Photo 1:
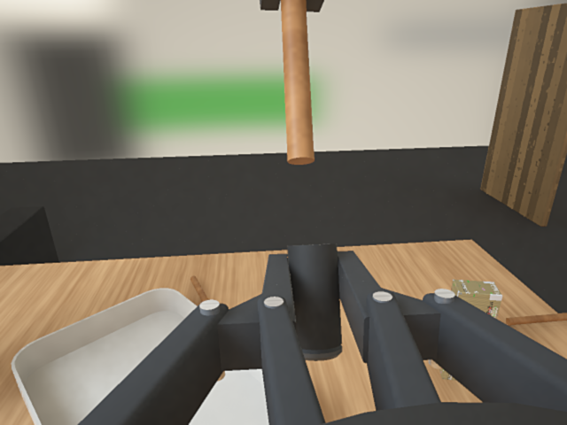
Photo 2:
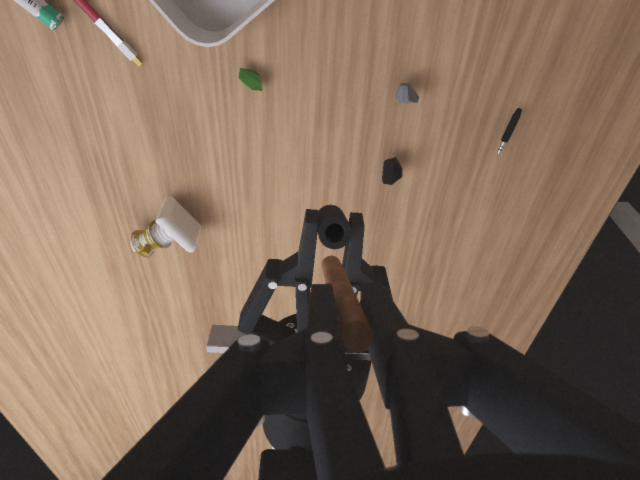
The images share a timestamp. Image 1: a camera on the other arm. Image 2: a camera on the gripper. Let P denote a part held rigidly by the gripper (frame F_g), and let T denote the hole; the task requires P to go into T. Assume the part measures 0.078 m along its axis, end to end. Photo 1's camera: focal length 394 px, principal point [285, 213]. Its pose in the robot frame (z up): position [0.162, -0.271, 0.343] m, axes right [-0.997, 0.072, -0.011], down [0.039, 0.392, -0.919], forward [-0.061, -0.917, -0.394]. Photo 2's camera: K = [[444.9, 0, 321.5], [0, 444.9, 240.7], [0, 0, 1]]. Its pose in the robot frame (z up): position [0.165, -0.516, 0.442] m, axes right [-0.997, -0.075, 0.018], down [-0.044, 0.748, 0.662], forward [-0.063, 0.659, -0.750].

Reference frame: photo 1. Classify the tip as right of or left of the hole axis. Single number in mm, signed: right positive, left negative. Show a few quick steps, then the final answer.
Tip at [301, 161], hole at [312, 244]
Gap along the axis ≈ 25.6 mm
Pushed straight in, it lands at [304, 245]
Its miss has a component of 7.1 px left
Scale that way ≈ 3.23 px/mm
Offset = 7.1 / 3.23 = 2.2 mm
So: -2.2
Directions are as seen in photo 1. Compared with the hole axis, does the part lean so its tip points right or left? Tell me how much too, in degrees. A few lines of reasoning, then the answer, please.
Tip at [301, 161]
50 mm back along its center line: [293, 10]
If it were straight, that would be at [293, 3]
The difference has a component of 0.4 px left
At about 3.15 px/mm, that's 0.4 / 3.15 = 0.1 mm
Its rear end leans asin(0.1 / 50) = 0° that way
So: 0°
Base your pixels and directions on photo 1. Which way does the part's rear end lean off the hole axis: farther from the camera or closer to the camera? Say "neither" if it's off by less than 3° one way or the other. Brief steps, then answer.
If it were straight, the part would be seen about 102° from end-on
It's seen about 106° from end-on
Its rear end leans 106 - 102 = 4° farther from the camera, so its tip points closer to the camera
So: Farther
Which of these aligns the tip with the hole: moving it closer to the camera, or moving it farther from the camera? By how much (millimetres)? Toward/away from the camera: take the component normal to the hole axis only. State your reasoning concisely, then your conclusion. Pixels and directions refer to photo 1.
Photo 1: tip at [301, 161], hole at [312, 244]
Photo 2: tip at [331, 265], hole at [335, 232]
Let g be the gap along the axis, d the offset away from photo 1's camera, and s the offset to the right in photo 1
s ≈ -2.2 mm
In photo 1 it looks 25.5 mm out along the axis: 1.0 g + 0.01 d = 25.5
In photo 2 it looks 12.1 mm out along the axis: 0.24 g - 0.85 d + 0.48 s = 12.1
Solving: g = 25.6 mm, d = -8.3 mm
So: 8.3 mm farther
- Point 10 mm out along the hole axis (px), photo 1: [310, 213]
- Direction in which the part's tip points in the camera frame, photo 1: [0.04, 0.99, -0.15]
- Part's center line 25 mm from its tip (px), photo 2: [336, 280]
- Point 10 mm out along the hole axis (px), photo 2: [336, 237]
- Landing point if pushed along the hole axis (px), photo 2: [327, 249]
